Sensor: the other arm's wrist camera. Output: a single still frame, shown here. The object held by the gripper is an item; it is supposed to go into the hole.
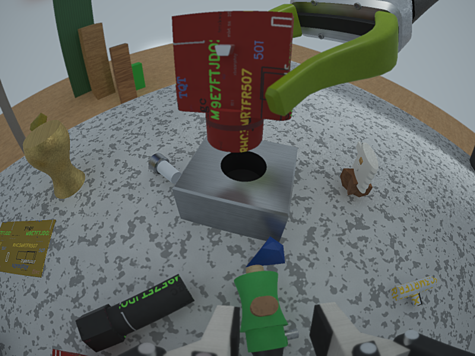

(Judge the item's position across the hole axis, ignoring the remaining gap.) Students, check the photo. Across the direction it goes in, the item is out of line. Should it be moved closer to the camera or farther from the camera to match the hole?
Farther
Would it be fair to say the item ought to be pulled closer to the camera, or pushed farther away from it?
pushed
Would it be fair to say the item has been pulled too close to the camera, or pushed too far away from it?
pulled
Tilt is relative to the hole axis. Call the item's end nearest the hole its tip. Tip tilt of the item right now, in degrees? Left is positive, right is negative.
-2°
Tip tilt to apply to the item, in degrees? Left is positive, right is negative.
+2°
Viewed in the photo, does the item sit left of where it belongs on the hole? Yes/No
Yes
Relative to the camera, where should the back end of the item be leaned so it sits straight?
Toward the camera
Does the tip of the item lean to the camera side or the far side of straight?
It leans to the camera side, by 8°.
